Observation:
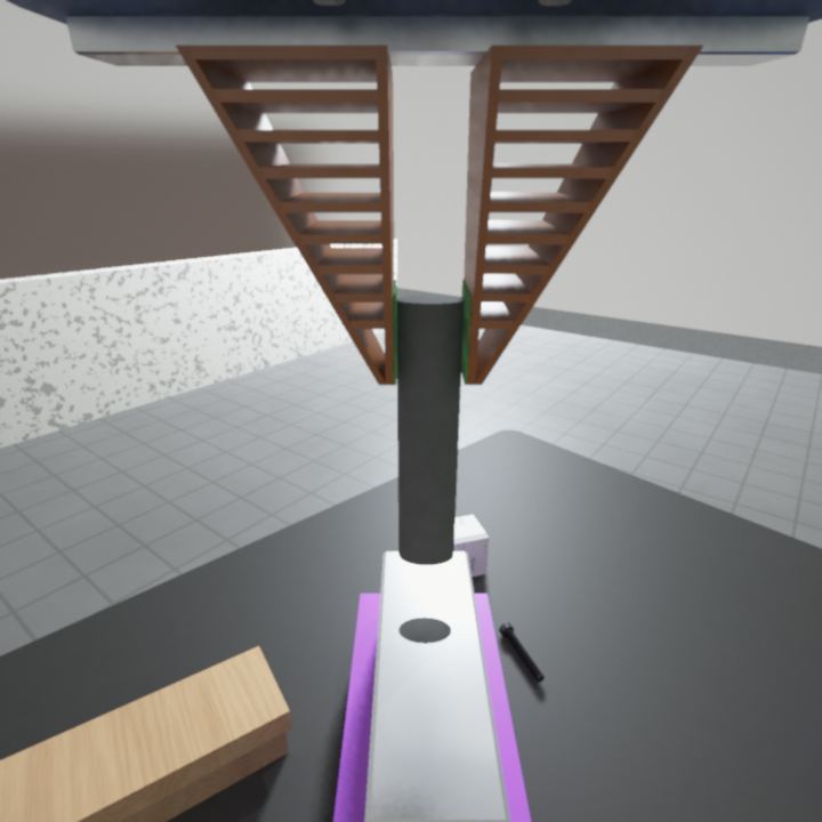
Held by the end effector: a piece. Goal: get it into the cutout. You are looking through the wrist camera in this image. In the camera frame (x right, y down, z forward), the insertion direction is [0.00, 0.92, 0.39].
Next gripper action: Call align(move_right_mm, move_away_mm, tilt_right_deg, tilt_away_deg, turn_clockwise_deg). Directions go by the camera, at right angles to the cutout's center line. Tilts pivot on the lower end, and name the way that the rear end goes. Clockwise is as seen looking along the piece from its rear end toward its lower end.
align(0.0, -0.1, 0, 0, 0)
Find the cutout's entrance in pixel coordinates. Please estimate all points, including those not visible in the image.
(425, 630)
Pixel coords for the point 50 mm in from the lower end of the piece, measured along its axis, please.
(428, 391)
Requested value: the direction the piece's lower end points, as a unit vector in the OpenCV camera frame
[0.00, 0.92, 0.39]
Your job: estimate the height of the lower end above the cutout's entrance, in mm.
28.7 mm
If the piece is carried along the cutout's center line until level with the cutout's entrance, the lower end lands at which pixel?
(425, 629)
